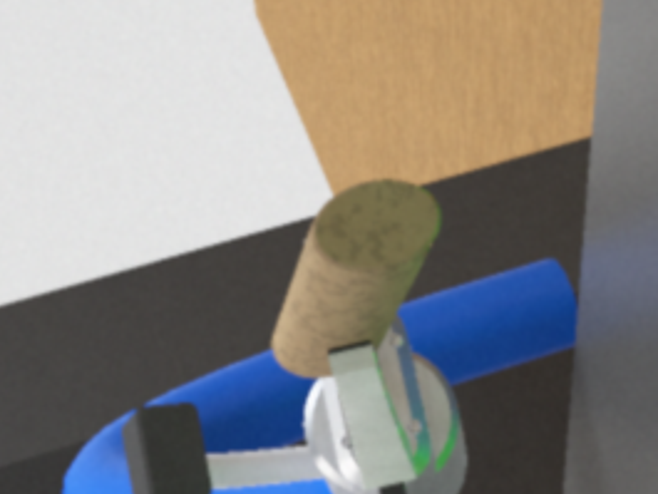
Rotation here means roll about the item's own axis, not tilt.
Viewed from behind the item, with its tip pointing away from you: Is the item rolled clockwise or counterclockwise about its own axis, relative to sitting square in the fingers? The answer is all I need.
Clockwise

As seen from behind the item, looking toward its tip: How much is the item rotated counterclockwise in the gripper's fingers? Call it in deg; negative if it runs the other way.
-10

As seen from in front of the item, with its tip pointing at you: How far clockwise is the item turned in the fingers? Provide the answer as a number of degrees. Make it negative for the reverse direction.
-10
